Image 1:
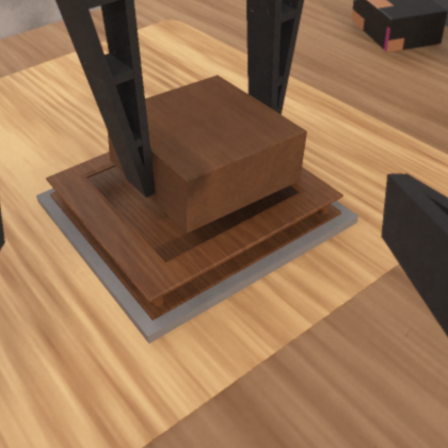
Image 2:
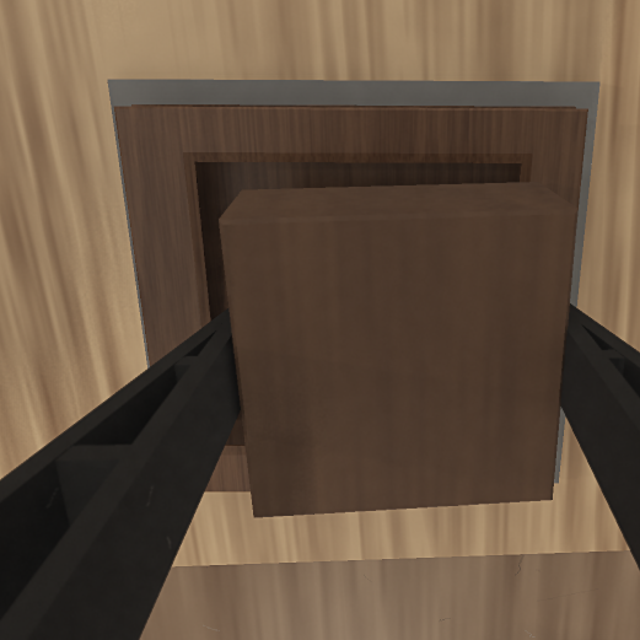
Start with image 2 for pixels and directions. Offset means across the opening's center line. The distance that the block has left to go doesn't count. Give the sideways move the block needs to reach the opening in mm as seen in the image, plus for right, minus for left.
-7 mm
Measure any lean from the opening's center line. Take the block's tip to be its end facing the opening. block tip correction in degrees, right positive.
4
